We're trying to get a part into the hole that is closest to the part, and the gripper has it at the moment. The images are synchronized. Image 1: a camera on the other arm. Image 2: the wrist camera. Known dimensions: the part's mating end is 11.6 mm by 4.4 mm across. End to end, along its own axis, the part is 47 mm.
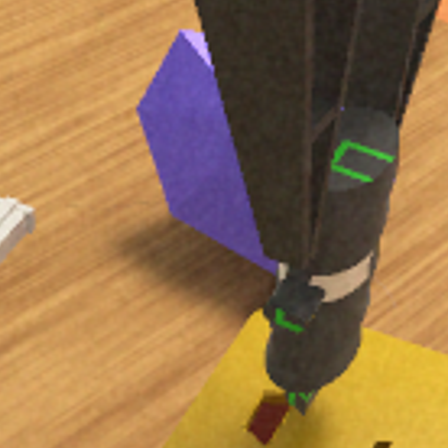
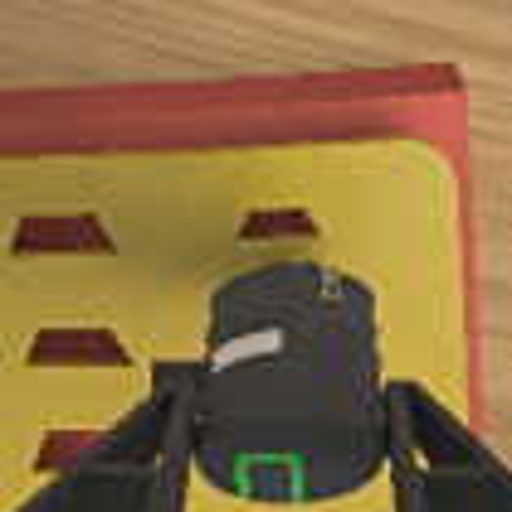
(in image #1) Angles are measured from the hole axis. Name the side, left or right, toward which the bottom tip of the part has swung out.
left

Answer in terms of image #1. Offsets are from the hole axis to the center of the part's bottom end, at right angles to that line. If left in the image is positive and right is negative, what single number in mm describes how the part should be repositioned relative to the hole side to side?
+5.4 mm

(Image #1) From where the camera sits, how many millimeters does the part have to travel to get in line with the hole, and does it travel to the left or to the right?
5.4 mm, to the left

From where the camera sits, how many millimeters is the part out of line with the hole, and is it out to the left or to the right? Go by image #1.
5.4 mm, to the right
